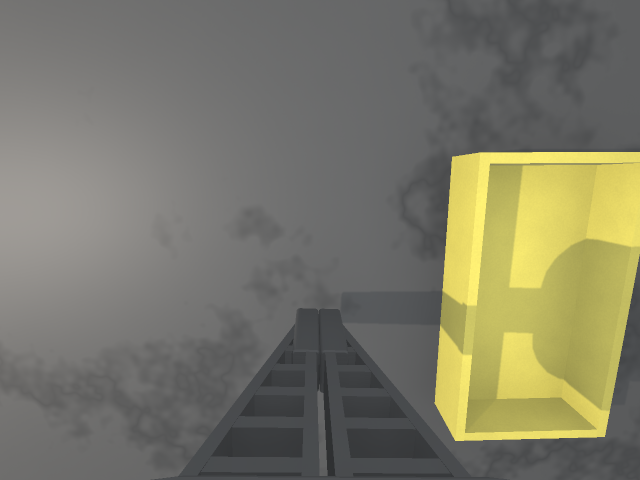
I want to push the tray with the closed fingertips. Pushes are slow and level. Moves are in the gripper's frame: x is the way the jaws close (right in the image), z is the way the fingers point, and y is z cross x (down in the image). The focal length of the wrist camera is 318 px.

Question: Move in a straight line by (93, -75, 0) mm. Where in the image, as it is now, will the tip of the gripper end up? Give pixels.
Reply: (561, 151)

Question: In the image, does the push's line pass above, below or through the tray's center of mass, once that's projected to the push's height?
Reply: Above it

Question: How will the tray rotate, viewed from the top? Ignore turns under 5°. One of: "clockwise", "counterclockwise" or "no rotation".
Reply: clockwise
